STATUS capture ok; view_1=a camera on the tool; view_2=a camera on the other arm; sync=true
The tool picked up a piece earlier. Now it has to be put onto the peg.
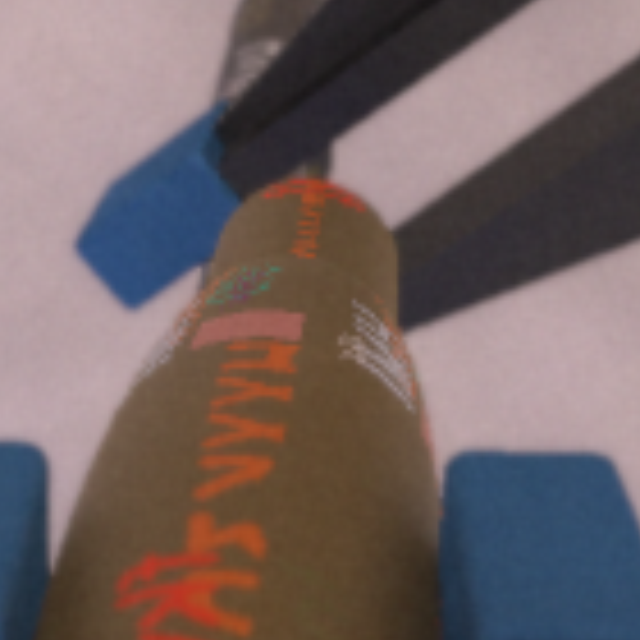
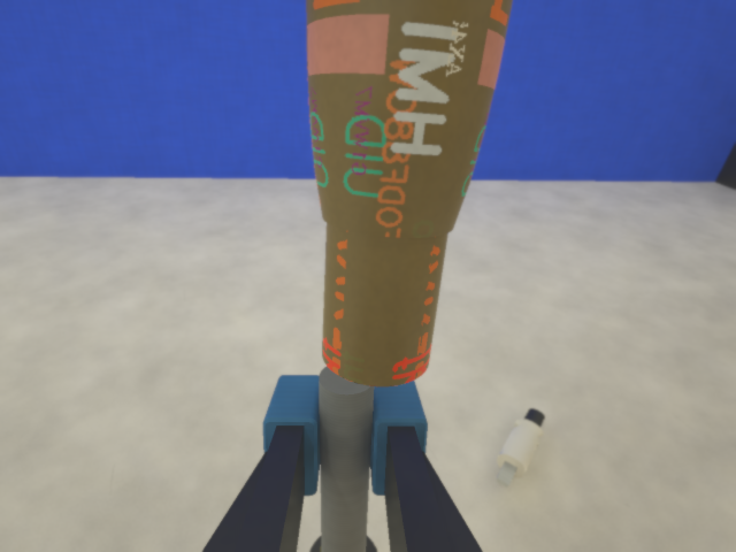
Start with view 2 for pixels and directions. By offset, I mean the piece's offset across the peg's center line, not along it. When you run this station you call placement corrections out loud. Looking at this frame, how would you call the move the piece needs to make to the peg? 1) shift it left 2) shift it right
1
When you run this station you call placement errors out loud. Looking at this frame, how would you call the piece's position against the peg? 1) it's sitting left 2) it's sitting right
2
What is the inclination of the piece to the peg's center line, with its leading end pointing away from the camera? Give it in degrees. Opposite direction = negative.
-2
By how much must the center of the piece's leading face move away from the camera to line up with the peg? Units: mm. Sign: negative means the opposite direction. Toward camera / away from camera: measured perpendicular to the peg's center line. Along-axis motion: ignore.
10
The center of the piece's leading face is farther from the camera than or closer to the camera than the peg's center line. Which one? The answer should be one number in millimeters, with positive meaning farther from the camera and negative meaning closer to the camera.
-10
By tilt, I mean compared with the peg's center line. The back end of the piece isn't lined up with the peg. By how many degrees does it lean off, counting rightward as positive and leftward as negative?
+2°
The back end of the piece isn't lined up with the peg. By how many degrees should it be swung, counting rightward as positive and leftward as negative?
-2°
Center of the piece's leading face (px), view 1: x=307, y=265
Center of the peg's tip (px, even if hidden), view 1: x=244, y=321
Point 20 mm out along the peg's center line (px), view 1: x=230, y=426
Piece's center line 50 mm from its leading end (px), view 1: x=243, y=620
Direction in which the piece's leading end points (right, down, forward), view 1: [0.06, -0.22, 0.97]
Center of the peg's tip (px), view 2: x=346, y=376
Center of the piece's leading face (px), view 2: x=375, y=355
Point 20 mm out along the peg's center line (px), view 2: x=348, y=267
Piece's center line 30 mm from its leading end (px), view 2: x=396, y=121
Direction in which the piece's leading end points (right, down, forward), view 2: [-0.07, 0.93, 0.37]
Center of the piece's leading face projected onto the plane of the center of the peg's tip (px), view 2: x=372, y=419
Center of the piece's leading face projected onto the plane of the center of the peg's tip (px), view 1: x=309, y=218
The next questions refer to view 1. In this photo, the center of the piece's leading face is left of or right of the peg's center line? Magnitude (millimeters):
Right, 5 mm
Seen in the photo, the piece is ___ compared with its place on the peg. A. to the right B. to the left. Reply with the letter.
A
